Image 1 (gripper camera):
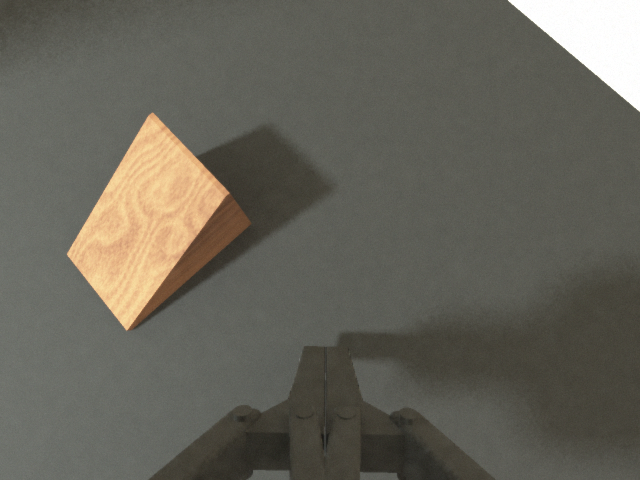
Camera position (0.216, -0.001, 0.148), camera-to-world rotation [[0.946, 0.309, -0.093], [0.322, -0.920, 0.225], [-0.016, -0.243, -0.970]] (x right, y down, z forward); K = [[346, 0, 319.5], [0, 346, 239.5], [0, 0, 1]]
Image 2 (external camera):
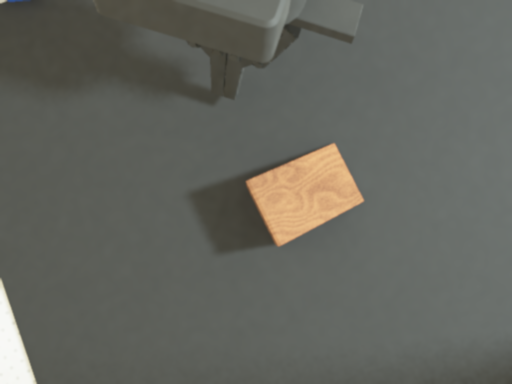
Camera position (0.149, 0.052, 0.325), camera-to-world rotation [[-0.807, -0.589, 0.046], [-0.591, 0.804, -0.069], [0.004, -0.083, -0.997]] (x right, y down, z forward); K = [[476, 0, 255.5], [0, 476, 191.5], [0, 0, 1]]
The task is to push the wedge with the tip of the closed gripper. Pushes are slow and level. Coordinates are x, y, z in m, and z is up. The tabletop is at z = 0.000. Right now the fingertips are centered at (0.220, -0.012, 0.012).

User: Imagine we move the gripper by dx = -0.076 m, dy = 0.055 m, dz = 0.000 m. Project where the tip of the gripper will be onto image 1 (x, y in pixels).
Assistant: (197, 171)

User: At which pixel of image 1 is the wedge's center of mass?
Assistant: (166, 216)

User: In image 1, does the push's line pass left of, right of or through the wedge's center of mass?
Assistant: Right of it

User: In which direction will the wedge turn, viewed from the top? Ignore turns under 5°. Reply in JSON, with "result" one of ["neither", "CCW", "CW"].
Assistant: {"result": "CCW"}

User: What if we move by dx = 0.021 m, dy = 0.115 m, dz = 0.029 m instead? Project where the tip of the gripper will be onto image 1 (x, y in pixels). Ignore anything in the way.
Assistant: (484, 66)

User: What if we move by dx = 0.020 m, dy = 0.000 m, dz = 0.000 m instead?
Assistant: (376, 377)
